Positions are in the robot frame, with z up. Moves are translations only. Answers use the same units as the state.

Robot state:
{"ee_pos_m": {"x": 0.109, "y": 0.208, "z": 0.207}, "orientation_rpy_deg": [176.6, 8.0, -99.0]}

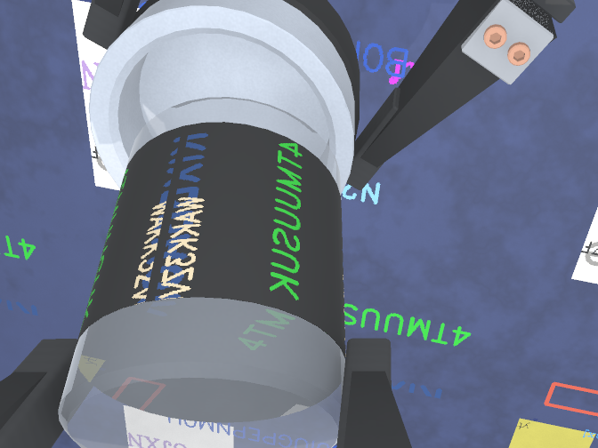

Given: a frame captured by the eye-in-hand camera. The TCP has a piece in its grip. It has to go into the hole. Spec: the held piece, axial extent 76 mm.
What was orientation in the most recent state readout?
[176.6, 8.0, -99.0]
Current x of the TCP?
0.109
